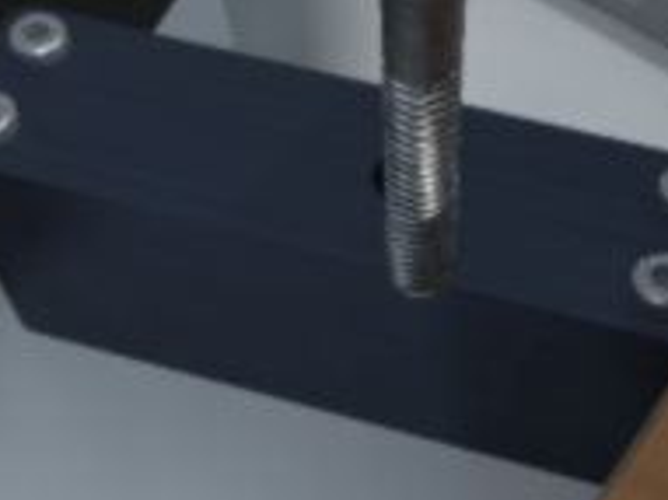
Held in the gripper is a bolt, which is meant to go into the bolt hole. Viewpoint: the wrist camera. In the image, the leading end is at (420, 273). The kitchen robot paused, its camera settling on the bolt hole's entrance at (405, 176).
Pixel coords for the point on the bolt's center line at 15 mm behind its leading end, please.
(421, 145)
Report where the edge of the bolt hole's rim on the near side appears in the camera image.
(405, 202)
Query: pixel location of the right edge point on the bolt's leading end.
(452, 273)
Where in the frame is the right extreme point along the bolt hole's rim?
(439, 176)
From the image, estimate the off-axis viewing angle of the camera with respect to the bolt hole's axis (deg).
45
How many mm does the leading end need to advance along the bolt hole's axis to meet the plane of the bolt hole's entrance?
2.3 mm
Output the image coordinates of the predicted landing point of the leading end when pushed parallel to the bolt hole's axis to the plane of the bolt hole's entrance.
(420, 289)
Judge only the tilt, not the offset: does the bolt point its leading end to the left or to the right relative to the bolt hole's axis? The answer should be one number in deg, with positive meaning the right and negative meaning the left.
0
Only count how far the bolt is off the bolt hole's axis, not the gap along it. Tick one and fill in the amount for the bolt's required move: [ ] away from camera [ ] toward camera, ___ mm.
Away from camera, 13.9 mm
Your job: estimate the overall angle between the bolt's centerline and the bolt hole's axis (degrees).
0
